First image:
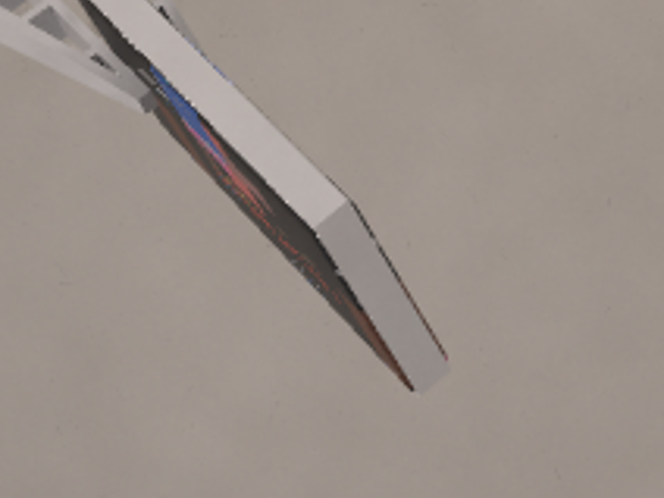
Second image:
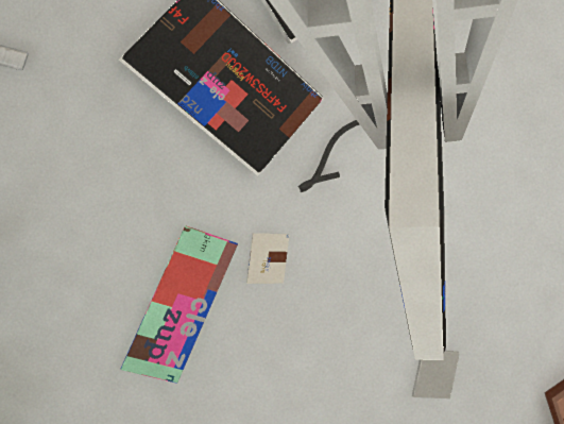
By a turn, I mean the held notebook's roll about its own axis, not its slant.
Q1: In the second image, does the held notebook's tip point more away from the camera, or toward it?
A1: away
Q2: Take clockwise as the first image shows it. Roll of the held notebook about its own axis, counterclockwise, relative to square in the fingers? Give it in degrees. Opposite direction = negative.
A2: 4.9
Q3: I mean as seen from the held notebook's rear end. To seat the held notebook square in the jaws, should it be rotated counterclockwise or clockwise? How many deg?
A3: counterclockwise, 4.9°
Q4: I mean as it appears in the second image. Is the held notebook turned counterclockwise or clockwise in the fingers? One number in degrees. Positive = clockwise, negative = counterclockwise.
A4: 4.9
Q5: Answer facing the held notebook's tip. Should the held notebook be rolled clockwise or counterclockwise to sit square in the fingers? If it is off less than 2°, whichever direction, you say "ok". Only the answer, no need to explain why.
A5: clockwise
